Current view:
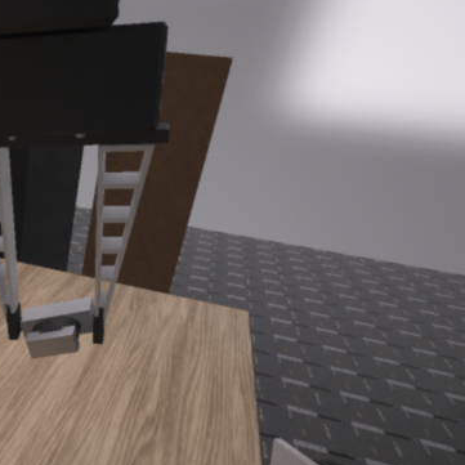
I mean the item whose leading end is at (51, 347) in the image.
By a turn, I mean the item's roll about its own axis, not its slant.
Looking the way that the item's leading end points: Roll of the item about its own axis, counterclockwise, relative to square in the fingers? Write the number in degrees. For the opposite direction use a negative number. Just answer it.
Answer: -13
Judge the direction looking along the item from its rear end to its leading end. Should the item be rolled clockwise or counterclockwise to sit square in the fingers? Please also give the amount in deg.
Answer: counterclockwise, 13°
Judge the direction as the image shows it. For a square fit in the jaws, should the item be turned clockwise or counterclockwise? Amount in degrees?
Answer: clockwise, 13°
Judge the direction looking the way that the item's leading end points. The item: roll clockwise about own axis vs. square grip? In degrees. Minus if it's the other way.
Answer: +13
